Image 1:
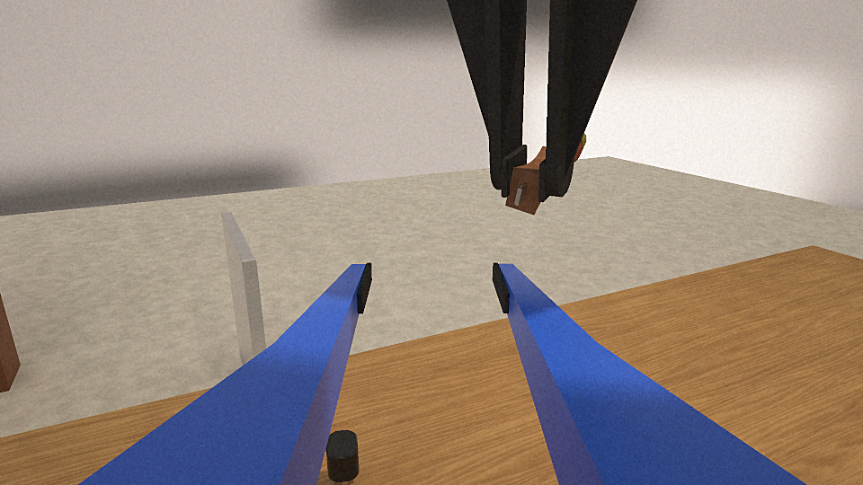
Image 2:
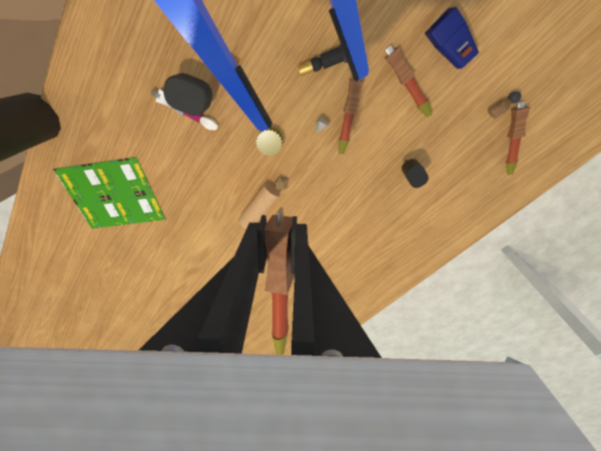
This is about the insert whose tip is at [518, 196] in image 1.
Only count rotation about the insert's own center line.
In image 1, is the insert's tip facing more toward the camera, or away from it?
toward
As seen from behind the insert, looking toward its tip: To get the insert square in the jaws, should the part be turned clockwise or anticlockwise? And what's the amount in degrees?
clockwise, 12 degrees
